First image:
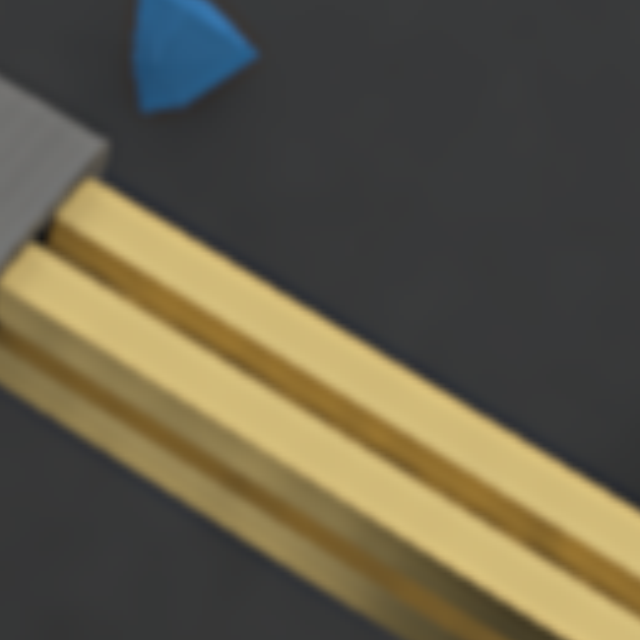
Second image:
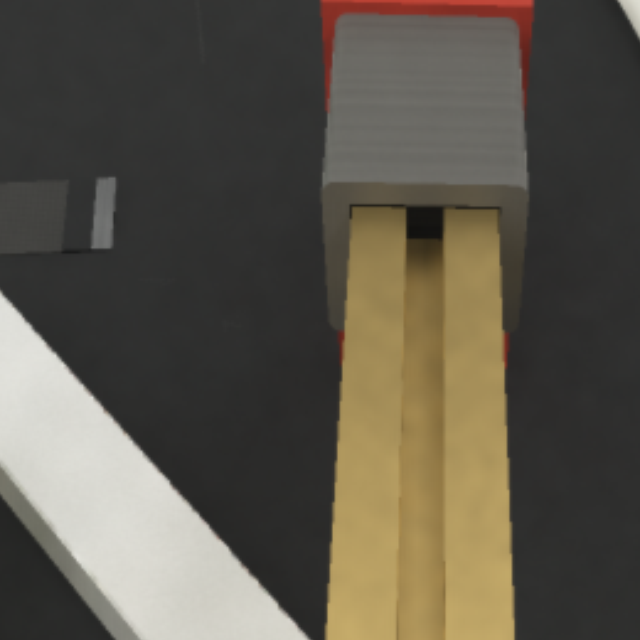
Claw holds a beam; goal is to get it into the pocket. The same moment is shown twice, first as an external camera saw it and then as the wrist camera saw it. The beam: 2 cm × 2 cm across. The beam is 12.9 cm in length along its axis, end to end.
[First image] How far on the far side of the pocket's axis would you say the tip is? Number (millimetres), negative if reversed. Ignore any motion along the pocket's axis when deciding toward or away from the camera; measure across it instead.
0.0
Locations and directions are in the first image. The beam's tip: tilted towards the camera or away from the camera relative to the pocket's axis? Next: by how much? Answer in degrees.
0°
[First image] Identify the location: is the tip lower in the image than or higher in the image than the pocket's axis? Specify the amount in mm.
0.0 mm
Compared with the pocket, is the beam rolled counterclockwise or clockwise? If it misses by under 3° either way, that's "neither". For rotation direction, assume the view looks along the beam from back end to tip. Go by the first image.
neither
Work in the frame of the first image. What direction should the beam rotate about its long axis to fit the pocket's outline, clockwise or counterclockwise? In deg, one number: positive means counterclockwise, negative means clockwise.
0
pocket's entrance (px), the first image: (33, 274)
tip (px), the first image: (34, 274)
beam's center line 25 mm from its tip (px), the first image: (201, 379)
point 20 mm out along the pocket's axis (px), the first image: (166, 357)
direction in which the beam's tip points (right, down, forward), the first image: [-0.78, -0.52, 0.34]
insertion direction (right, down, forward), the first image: [-0.78, -0.52, 0.34]
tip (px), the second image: (424, 262)
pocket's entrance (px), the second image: (424, 261)
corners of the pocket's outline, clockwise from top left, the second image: (349, 203), (500, 206), (494, 315), (353, 313)
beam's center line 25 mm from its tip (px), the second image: (423, 391)
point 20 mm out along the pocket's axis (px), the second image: (423, 363)
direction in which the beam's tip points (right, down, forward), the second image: [-0.02, -0.77, 0.64]
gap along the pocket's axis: 0.2 mm
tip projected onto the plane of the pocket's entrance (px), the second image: (424, 261)
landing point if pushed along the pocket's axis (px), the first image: (33, 274)
